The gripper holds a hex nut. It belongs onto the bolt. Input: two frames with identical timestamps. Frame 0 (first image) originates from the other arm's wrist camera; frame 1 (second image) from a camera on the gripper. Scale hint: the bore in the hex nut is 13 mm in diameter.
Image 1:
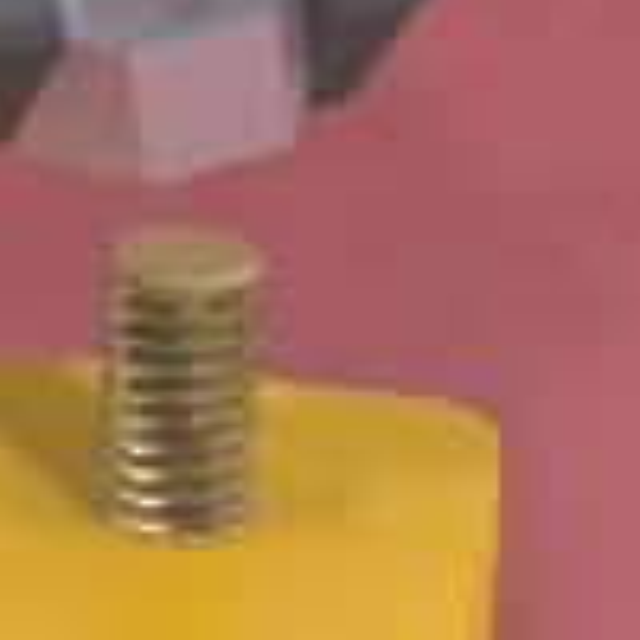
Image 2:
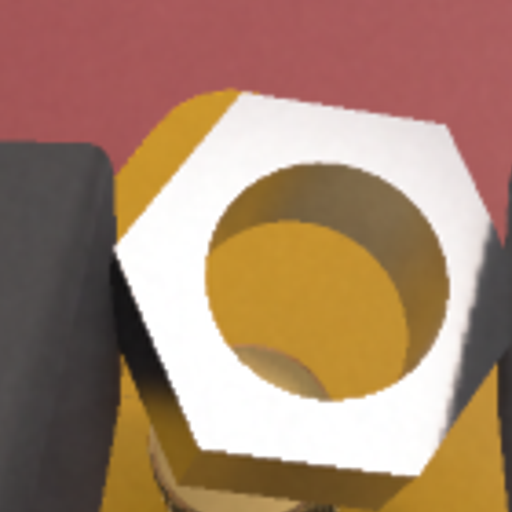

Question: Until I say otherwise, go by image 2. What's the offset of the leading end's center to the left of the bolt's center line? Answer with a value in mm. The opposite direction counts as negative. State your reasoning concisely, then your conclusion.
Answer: Leading end at (294, 330), bolt at (243, 434)
Gap along the axis ≈ 11.5 mm
Pushed straight on, it lands at (297, 380)
Its miss has a component of 53.0 px right
Scale that way ≈ 16.36 px/mm
Offset = 53.0 / 16.36 = 3.2 mm
Final answer: -3.2

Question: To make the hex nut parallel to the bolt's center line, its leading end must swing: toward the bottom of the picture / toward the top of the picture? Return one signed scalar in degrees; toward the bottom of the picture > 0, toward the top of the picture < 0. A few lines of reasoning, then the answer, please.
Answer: Leading end at (294, 330)
10 mm back along its center line: (327, 280)
If it were straight, that would be at (291, 279)
The difference has a component of 0.1 px toward the top of the picture
At about 18.5 px/mm, that's 0.1 / 18.5 = 0.0 mm
Its upper end leans asin(0.0 / 10) = 0° that way
Final answer: 0

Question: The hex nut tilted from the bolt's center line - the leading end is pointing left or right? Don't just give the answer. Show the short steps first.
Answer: Leading end at (294, 330)
10 mm back along its center line: (327, 280)
If it were straight, that would be at (291, 279)
The difference has a component of 35.3 px right
At about 19.28 px/mm, that's 35.3 / 19.28 = 1.8 mm
Its upper end leans asin(1.8 / 10) = 10° that way, so its leading end points left
Final answer: left

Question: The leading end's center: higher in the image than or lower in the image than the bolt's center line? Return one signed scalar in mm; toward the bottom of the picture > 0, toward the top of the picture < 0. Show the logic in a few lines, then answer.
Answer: Leading end at (294, 330), bolt at (243, 434)
Gap along the axis ≈ 11.5 mm
Pushed straight on, it lands at (297, 380)
Its miss has a component of 53.8 px toward the top of the picture
Scale that way ≈ 16.04 px/mm
Offset = 53.8 / 16.04 = 3.4 mm
Final answer: -3.4
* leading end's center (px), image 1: (170, 121)
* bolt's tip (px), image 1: (184, 252)
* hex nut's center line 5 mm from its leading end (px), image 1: (161, 56)
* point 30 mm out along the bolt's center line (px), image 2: (219, 295)
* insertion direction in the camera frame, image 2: [-0.02, 0.35, 0.94]
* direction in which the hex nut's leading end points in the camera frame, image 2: [-0.20, 0.34, 0.92]
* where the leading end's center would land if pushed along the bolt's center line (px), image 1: (165, 273)

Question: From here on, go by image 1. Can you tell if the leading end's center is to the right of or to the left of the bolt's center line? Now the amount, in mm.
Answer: left, 1.3 mm

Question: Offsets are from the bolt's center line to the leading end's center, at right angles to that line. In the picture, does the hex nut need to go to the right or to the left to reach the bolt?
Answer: It needs to go to the right.
